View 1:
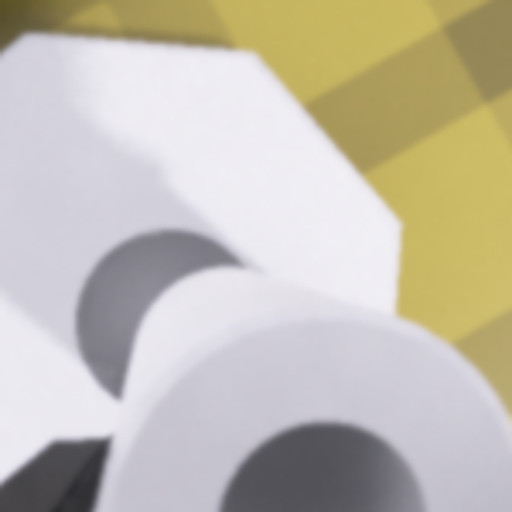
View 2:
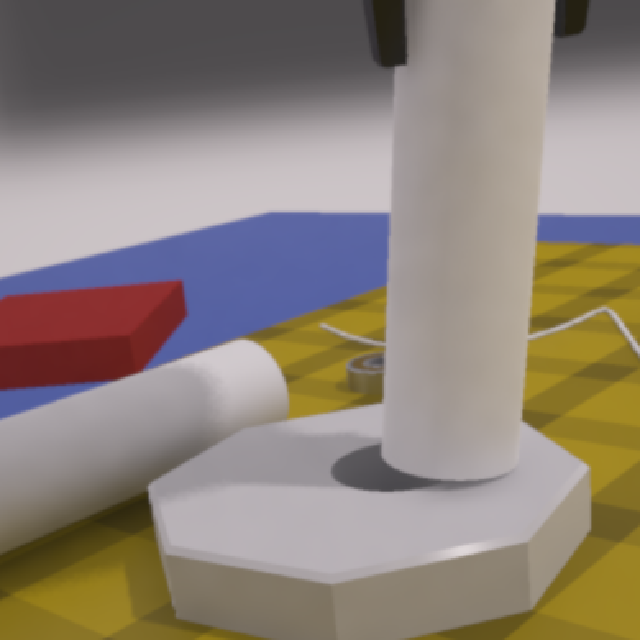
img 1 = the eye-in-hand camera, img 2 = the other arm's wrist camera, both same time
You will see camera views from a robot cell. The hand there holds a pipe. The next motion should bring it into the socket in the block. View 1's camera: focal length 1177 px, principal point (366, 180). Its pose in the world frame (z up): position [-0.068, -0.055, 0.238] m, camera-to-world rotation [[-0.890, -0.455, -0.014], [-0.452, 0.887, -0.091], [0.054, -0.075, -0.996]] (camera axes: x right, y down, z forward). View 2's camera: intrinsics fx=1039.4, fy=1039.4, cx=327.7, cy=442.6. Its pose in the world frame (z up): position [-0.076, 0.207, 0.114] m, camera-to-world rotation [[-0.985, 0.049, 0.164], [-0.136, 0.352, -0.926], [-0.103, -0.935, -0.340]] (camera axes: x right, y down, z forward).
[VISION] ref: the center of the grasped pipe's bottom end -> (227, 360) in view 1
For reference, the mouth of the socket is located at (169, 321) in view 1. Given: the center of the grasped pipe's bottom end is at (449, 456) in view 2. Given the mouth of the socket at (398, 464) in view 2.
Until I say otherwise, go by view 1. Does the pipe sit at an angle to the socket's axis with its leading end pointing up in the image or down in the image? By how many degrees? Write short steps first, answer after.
Leading end at (227, 360)
50 mm back along its center line: (247, 395)
If it were straight, that would be at (204, 387)
The difference has a component of 8.0 px down in the image
At about 7.2 px/mm, that's 8.0 / 7.2 = 1.1 mm
Its back end leans asin(1.1 / 50) = 1° that way, so its leading end points up in the image
So: up, 1°

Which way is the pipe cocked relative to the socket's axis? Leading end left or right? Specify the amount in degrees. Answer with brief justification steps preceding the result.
Leading end at (227, 360)
50 mm back along its center line: (247, 395)
If it were straight, that would be at (204, 387)
The difference has a component of 42.6 px right
At about 7.16 px/mm, that's 42.6 / 7.16 = 5.9 mm
Its back end leans asin(5.9 / 50) = 7° that way, so its leading end points left
So: left, 7°

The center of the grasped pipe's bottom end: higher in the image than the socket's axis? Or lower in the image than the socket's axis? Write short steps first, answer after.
Leading end at (227, 360), socket at (169, 321)
Gap along the axis ≈ 2.2 mm
Pushed straight in, it lands at (228, 359)
Its miss has a component of 37.7 px down in the image
Scale that way ≈ 5.47 px/mm
Offset = 37.7 / 5.47 = 6.9 mm
So: lower
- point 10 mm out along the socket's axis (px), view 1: (162, 324)
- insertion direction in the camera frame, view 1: [-0.05, 0.07, 1.00]
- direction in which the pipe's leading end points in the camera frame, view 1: [-0.17, 0.05, 0.98]
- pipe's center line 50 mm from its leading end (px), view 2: (461, 253)
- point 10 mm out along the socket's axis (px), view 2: (395, 427)
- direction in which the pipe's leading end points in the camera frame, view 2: [-0.02, 0.95, 0.32]
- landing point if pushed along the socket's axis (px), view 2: (449, 464)

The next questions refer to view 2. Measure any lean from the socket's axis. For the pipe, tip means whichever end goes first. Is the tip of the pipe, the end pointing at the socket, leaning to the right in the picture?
No
